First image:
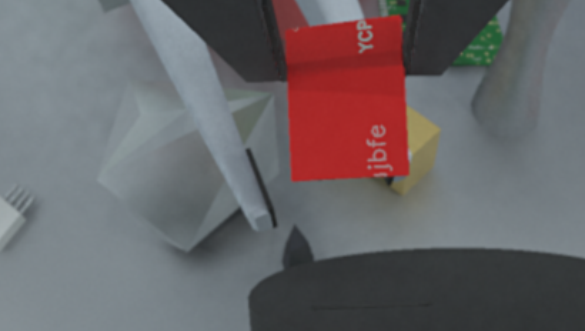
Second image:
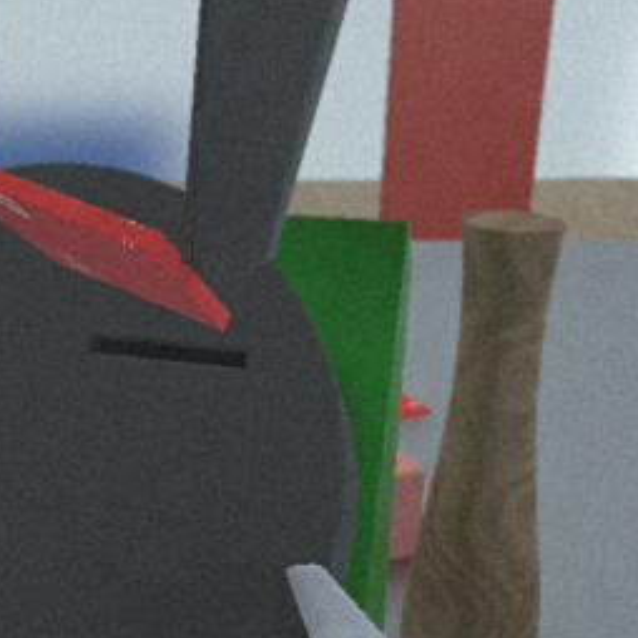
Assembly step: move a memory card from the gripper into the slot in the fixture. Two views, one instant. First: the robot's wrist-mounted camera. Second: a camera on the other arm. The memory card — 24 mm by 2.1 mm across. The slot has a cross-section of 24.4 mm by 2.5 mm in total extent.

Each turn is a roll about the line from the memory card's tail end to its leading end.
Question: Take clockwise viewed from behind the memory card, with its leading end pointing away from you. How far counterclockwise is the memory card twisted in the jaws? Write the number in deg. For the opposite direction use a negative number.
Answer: -17
